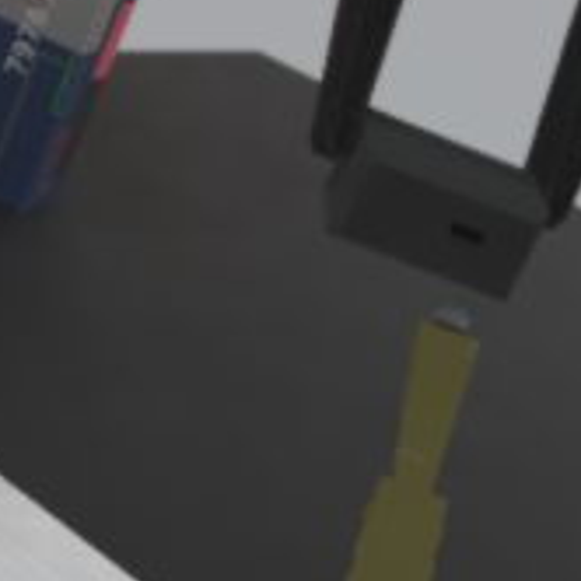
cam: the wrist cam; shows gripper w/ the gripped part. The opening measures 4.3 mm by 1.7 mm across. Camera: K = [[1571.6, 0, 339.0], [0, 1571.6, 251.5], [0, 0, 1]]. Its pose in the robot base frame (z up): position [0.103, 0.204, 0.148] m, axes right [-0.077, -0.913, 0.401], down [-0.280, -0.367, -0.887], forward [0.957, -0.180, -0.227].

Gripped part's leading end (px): (454, 308)
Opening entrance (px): (466, 234)
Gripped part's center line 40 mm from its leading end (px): (393, 558)
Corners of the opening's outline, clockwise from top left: (453, 221), (486, 234), (480, 246), (447, 233)
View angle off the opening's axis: 23 degrees
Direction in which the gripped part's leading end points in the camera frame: [0.20, -0.57, 0.80]
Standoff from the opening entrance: 6.4 mm
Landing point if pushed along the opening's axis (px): (448, 286)
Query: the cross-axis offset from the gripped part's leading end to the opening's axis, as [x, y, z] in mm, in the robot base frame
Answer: [-0.8, 1.0, 6.9]
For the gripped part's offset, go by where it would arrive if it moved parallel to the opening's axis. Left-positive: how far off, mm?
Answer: 3.6 mm
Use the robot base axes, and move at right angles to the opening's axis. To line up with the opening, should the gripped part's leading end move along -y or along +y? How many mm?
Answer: +y, 1.0 mm
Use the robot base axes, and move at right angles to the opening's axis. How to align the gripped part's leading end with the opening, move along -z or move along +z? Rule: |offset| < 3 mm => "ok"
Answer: +z
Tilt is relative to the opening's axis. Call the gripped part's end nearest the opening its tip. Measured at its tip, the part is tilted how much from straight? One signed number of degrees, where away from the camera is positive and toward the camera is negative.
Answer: -9°
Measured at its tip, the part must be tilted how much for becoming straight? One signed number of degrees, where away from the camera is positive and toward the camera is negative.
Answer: +9°
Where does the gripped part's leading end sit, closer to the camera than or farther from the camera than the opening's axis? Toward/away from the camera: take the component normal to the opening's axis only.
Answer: Farther
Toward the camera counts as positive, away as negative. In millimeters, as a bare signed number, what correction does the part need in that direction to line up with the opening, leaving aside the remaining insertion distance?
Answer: 6.0
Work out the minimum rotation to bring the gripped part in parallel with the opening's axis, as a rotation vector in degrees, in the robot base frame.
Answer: [-1, 17, 7]
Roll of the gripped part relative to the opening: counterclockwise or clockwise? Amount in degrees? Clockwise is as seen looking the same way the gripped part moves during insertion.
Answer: Hard to tell from this view: probably between 4 degrees clockwise and 24 degrees counterclockwise. A closer look or another angle would help.
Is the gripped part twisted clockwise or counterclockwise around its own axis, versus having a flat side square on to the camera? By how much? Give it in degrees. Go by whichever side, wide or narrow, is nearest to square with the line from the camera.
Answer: Hard to tell from this view: somewhere between 21 degrees clockwise and 7 degrees counterclockwise. I'd look again from closer, or from another side.
